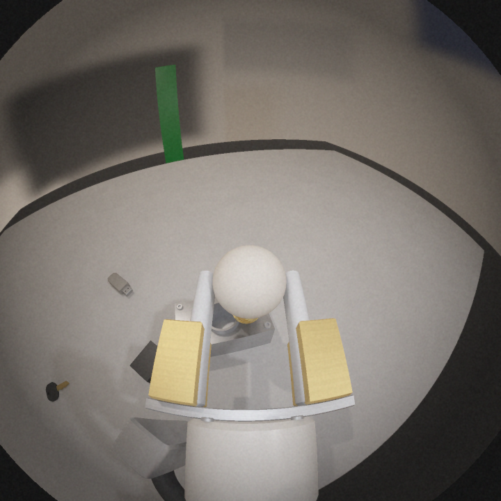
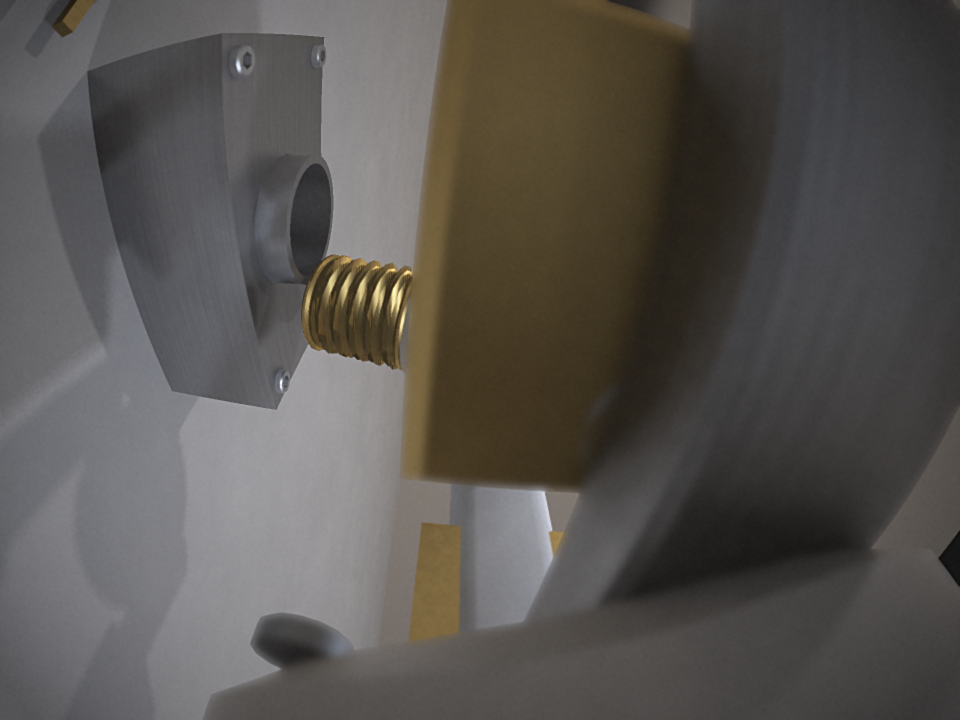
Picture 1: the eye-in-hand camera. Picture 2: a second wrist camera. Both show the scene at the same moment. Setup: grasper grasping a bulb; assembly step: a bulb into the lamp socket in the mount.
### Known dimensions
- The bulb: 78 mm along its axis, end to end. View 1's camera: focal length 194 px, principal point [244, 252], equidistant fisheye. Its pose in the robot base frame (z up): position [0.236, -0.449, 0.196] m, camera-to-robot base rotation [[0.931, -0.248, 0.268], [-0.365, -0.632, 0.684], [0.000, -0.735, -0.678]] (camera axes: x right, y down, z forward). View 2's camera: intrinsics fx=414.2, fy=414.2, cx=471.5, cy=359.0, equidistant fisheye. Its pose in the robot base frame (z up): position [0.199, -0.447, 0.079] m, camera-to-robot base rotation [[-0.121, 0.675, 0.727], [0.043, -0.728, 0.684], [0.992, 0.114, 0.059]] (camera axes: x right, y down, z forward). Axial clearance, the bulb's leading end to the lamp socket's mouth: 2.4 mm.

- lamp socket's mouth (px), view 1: [221, 315]
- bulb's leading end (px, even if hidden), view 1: [246, 310]
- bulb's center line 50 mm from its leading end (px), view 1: [249, 285]
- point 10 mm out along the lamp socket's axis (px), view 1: [220, 309]
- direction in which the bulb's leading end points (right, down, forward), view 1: [-0.04, 0.59, 0.80]
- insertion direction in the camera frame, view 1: [0.00, 0.73, 0.68]
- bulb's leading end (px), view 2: [324, 301]
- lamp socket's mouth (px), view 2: [312, 219]
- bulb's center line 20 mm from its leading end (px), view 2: [395, 316]
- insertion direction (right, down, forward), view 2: [-0.99, -0.11, -0.06]
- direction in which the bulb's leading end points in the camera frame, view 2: [-0.97, -0.22, 0.10]
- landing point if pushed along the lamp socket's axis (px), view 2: [316, 300]
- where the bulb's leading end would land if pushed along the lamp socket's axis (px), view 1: [245, 311]

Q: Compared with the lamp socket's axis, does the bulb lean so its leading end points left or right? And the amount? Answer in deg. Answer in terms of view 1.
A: left, 1°

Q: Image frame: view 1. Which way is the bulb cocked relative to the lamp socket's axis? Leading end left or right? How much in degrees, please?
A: left, 1°

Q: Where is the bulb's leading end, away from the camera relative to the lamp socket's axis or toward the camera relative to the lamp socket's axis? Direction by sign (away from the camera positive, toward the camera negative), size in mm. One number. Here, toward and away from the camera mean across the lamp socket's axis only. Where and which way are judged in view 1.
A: +1

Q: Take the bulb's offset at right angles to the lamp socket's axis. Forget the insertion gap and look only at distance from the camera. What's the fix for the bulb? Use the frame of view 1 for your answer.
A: Move it toward the camera.

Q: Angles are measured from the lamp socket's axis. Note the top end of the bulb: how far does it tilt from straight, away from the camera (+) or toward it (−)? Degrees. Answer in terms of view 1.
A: -11°
